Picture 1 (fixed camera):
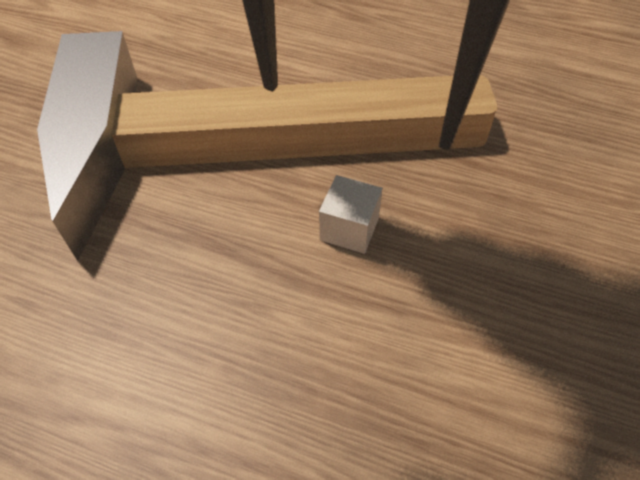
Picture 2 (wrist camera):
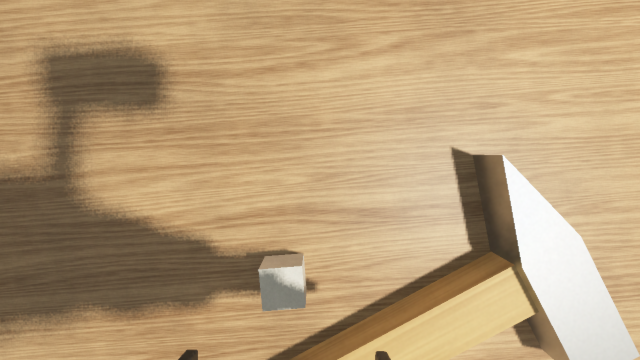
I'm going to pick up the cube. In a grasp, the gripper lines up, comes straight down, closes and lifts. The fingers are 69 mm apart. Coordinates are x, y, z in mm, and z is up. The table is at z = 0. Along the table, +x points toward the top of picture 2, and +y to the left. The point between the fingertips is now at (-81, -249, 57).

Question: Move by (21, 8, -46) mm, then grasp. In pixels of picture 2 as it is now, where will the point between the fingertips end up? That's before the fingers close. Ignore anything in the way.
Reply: (278, 264)

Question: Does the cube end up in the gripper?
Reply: Yes.

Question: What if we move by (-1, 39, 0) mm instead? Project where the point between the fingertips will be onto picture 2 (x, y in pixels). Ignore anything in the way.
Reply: (185, 357)

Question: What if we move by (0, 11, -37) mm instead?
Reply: (271, 311)

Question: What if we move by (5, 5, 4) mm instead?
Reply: (271, 350)
